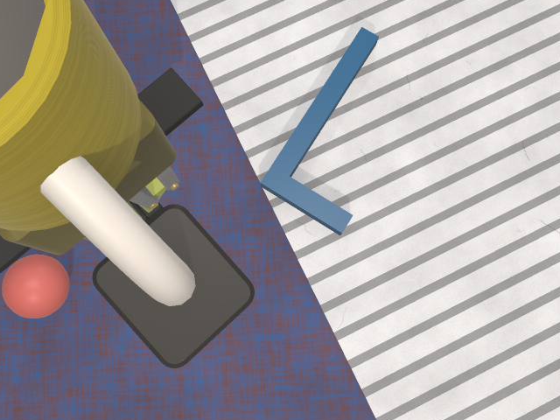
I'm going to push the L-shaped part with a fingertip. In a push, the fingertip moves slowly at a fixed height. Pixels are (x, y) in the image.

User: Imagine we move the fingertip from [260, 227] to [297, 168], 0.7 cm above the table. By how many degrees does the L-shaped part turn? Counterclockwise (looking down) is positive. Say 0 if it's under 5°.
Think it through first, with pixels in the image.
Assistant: In the image, it goes mostly up.
The center of mass is at [319, 135].
The push's line passes through the center of mass.
Pushing up, through the center of mass, slides it with almost no turn.
Answer: 0
